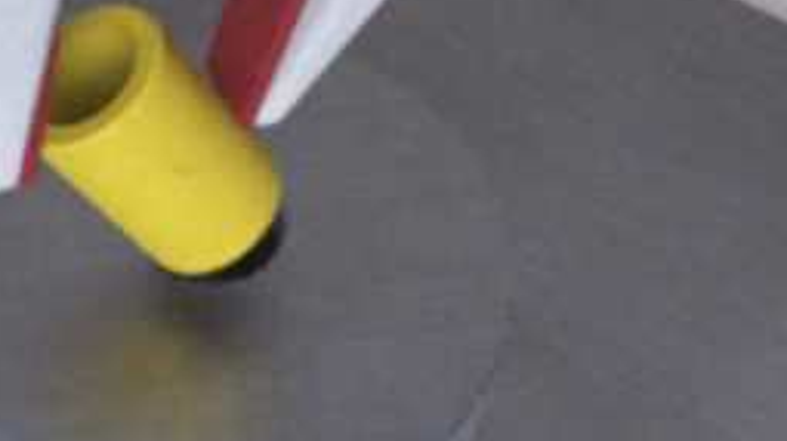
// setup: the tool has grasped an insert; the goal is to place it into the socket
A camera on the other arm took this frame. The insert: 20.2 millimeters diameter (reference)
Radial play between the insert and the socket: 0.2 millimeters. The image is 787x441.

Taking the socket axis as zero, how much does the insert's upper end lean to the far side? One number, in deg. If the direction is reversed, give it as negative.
-0.4

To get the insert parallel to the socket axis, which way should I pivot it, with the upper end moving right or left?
Right
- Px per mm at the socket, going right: 7.2

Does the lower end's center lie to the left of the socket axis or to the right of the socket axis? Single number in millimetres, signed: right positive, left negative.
-0.2
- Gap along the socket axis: 12.9 mm
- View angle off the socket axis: 34.1°
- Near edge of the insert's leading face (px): (210, 269)
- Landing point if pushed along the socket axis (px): (210, 256)
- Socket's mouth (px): (211, 219)
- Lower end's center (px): (210, 202)
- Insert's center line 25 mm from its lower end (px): (105, 95)

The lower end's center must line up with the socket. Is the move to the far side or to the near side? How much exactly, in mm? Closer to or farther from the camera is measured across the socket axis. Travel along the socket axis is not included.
Far side, 6.1 mm

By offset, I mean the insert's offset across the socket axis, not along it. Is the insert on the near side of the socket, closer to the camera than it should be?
Yes
